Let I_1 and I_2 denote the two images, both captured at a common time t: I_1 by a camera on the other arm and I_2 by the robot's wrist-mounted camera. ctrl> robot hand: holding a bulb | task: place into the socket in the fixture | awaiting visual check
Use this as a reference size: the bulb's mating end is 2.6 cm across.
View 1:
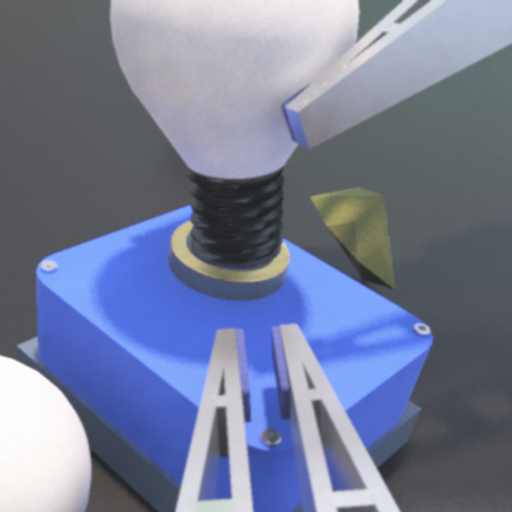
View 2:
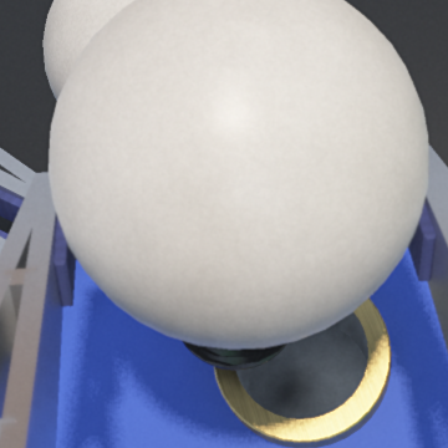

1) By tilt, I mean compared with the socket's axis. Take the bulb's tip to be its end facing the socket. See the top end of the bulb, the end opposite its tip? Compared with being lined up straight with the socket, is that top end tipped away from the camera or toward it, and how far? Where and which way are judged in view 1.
Away from the camera, 3 degrees.
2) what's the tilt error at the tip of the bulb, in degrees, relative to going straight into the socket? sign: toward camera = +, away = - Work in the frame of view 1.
+3°
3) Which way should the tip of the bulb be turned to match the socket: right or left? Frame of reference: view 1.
Left
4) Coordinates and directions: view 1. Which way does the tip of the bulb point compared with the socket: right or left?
Right
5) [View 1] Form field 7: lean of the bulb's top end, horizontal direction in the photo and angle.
Left, 10°
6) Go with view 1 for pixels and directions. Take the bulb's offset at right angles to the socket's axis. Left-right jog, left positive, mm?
1.8 mm
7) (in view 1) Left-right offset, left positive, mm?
-1.8 mm
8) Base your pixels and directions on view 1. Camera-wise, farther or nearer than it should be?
Nearer
